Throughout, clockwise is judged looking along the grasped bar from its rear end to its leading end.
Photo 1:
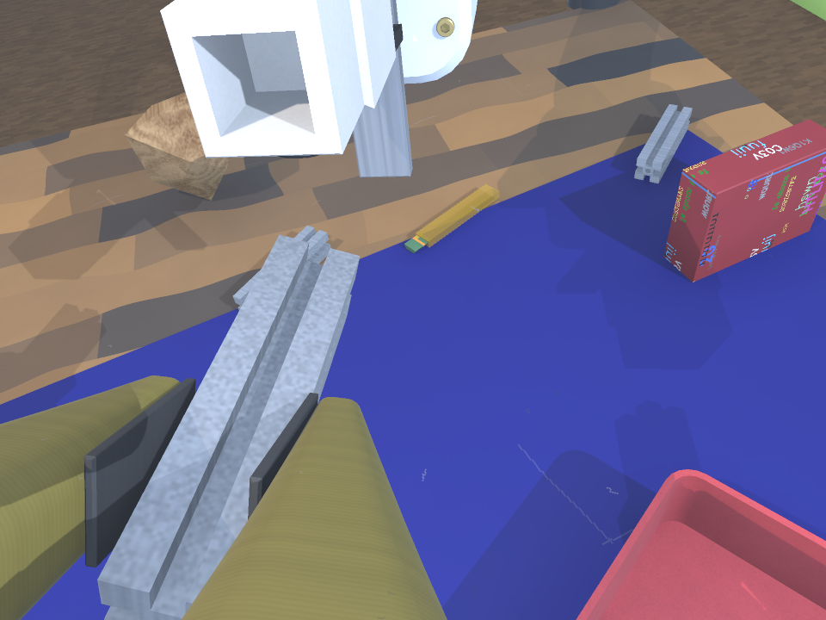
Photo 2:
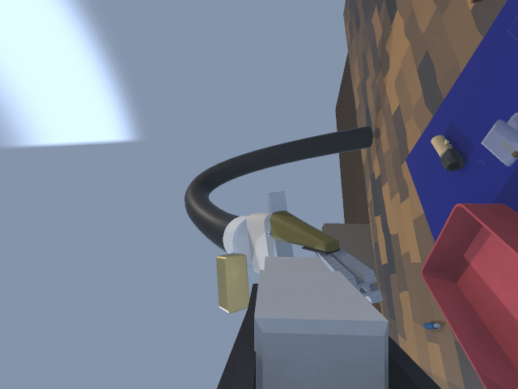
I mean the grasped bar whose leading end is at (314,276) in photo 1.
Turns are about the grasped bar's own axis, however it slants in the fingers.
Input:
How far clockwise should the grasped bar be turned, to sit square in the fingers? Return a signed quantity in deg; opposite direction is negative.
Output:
-10
